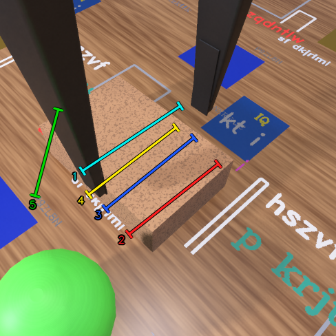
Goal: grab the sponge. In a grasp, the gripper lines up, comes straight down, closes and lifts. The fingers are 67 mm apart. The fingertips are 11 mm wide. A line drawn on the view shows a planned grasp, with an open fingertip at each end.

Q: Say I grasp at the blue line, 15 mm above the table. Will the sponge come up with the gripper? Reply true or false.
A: true
